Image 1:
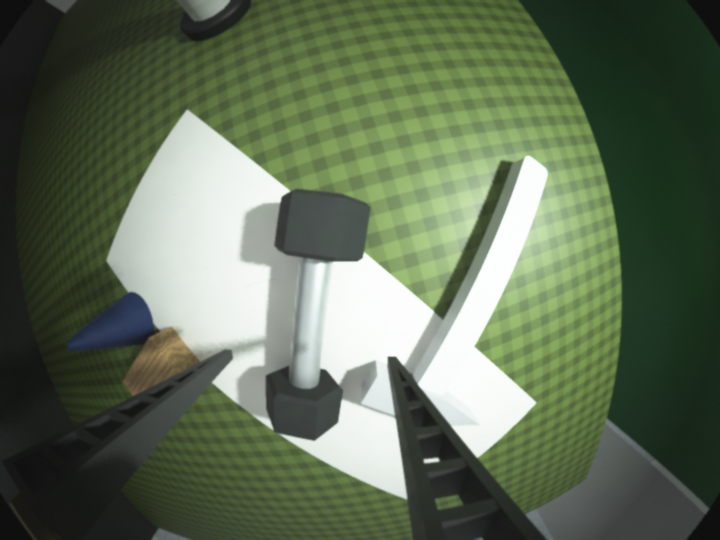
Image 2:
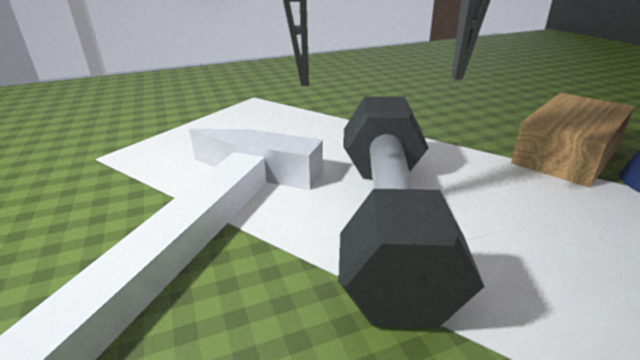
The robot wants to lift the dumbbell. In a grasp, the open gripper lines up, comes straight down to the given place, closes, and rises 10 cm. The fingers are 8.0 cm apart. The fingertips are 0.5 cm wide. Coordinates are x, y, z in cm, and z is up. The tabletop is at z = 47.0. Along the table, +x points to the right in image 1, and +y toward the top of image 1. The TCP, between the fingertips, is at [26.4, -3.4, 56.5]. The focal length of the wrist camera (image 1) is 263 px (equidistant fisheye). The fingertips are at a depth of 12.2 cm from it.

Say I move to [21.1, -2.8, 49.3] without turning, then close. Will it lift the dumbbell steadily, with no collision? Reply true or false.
false

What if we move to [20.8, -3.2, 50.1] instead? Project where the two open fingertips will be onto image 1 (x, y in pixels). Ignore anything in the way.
[208, 312] and [301, 316]

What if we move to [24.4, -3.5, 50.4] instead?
[245, 320] and [351, 323]

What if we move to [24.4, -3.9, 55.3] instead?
[214, 349] and [347, 358]

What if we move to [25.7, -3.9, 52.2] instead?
[251, 334] and [368, 337]
